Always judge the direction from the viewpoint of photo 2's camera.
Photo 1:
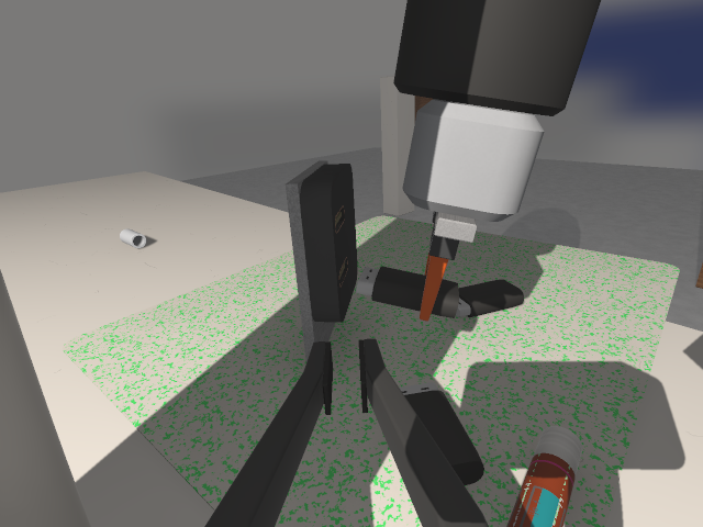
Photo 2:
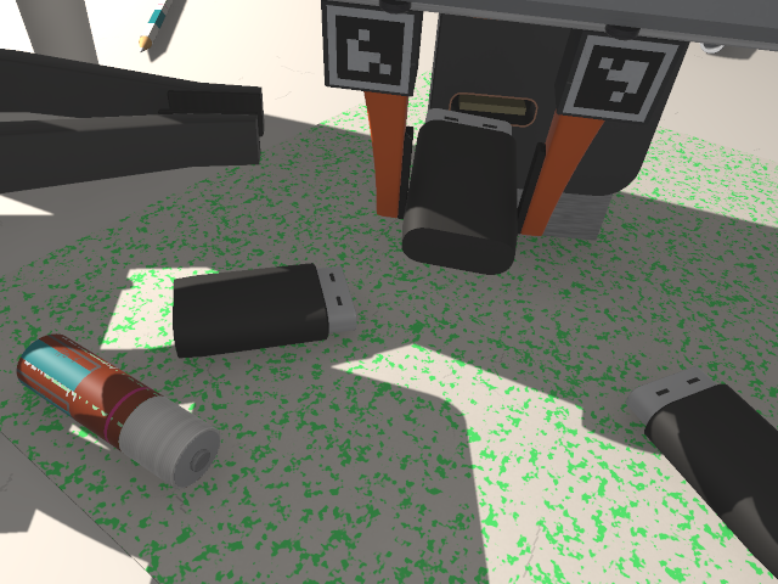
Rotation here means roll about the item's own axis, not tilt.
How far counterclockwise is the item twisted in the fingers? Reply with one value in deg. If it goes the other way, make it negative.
-4
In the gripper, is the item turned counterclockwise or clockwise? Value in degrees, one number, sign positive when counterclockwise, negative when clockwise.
-4
